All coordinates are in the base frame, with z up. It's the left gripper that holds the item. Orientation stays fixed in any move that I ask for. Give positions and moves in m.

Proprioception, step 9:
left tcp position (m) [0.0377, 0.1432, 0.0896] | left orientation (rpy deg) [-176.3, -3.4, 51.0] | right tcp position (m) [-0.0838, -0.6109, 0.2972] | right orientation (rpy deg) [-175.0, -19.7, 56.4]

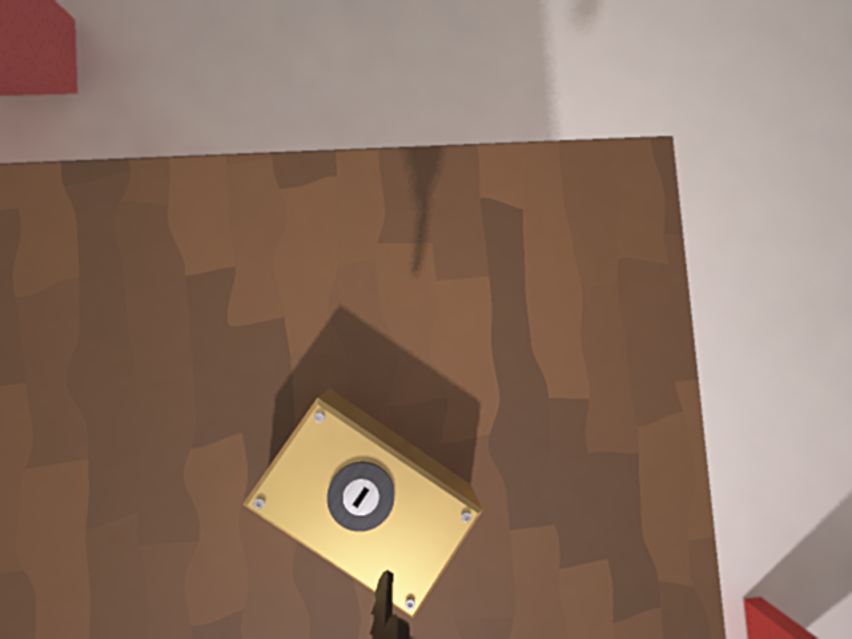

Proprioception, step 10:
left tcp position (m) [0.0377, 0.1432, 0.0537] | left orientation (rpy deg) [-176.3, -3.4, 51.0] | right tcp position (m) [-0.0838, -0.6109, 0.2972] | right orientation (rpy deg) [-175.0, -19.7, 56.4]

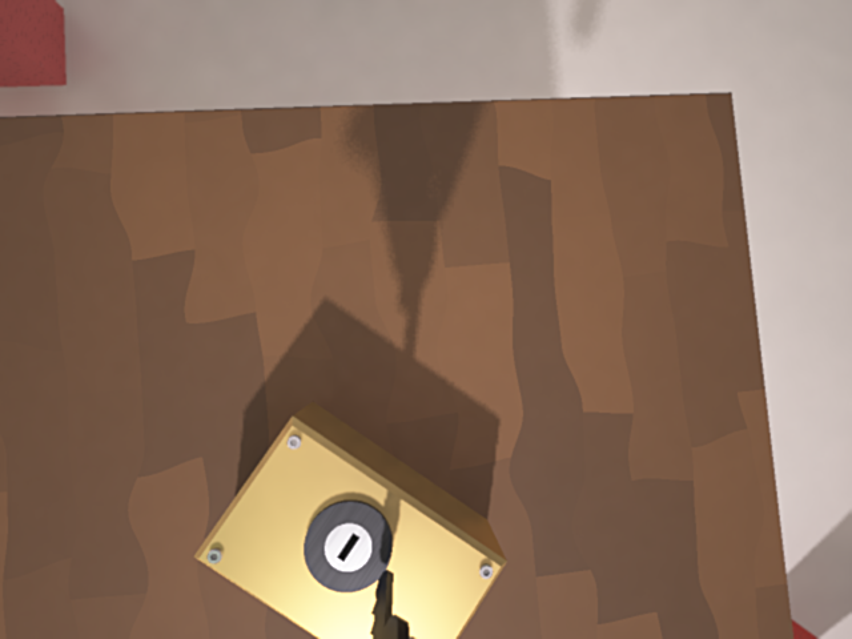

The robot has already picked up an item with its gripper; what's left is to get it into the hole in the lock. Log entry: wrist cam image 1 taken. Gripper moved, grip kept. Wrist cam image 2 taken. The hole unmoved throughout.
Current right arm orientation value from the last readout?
[-175.0, -19.7, 56.4]
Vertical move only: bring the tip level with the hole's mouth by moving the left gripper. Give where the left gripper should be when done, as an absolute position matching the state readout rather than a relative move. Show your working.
Now at [0.0377, 0.1432, 0.0537]
Move by [0.0000, 0.0000, -0.0026]
x: 0.0377 + 0.0000 = 0.0377
y: 0.1432 + 0.0000 = 0.1432
z: 0.0537 - 0.0026 = 0.0511
Answer: [0.0377, 0.1432, 0.0511]
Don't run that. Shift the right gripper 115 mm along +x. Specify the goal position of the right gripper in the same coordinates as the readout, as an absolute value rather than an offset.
[0.0312, -0.6109, 0.2972]
